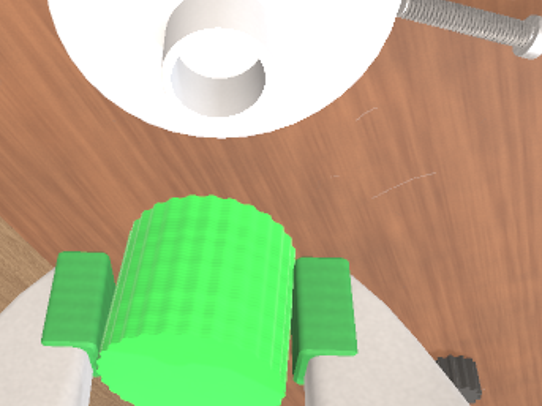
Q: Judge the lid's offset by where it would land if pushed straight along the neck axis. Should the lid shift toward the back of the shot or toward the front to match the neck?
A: Toward the front
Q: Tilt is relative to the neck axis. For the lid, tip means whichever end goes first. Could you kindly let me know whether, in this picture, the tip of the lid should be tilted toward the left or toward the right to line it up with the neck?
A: The tip should be tilted toward the left.
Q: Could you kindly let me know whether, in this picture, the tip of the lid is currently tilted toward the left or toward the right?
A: The tip is tilted toward the right.
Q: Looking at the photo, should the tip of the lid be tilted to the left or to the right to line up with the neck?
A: To the left.
